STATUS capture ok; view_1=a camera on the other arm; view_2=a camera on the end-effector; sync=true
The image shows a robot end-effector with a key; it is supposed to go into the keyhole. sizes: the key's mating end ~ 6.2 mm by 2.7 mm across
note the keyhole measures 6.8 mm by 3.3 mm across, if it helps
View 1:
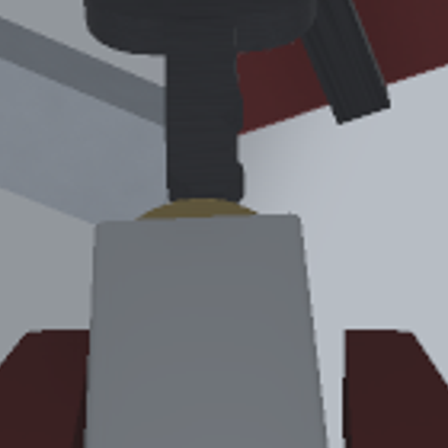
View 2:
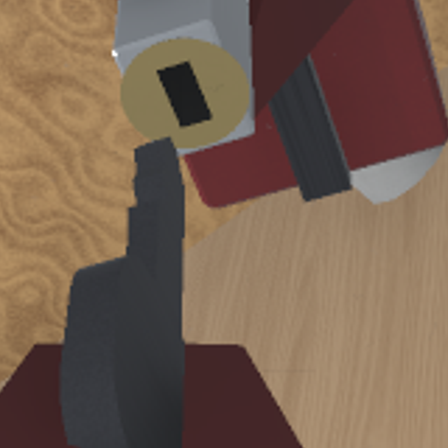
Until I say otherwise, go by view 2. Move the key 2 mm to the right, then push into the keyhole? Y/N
Yes. It's already straight, so go ahead.
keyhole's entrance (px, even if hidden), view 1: (200, 271)
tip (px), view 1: (210, 208)
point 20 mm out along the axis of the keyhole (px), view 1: (193, 101)
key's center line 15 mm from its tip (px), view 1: (204, 91)
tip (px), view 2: (159, 148)
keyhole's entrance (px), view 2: (184, 94)
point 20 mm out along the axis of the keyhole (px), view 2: (181, 225)
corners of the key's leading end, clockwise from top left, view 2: (141, 144), (170, 136), (177, 152), (149, 160)
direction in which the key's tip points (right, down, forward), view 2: [0.01, -0.65, 0.76]
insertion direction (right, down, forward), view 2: [0.01, -0.64, 0.76]
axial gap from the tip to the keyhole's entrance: 9 mm
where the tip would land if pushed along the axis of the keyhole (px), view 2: (162, 92)
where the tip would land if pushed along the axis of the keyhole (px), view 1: (214, 292)
